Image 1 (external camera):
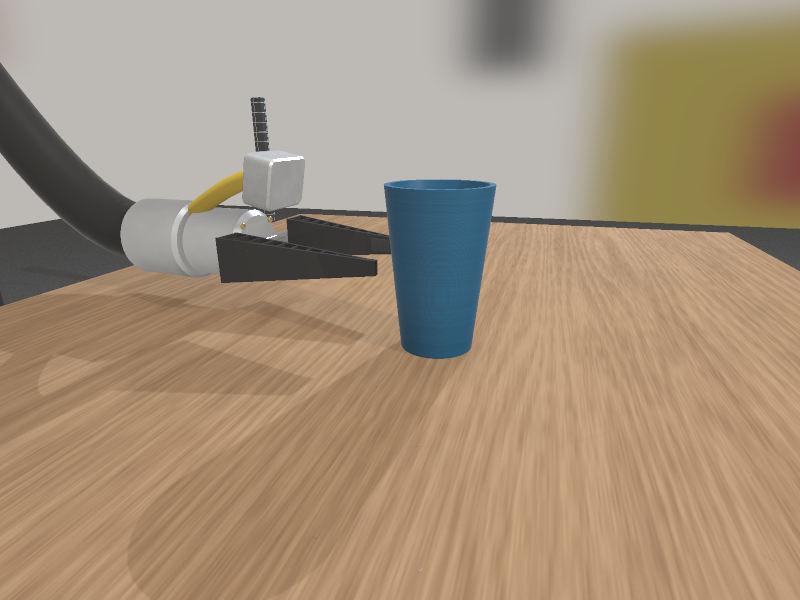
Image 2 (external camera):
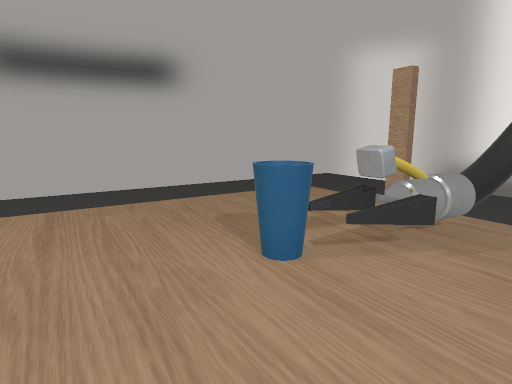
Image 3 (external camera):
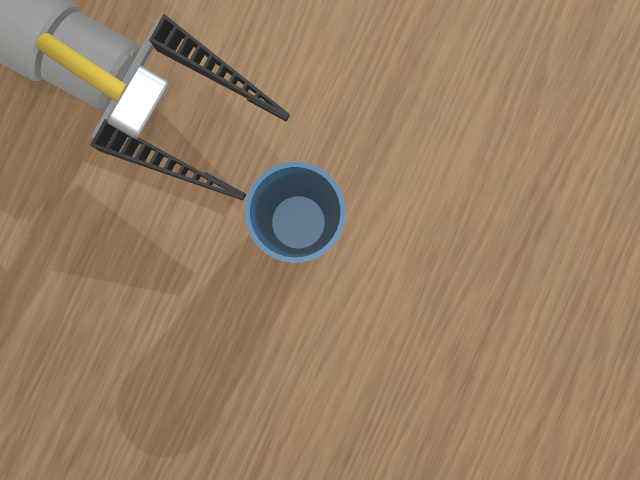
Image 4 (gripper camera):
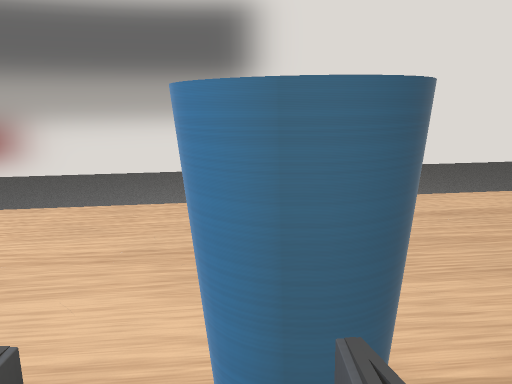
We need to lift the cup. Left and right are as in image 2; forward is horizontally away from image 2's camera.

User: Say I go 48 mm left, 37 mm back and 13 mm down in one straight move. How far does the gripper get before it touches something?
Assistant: About 13 mm
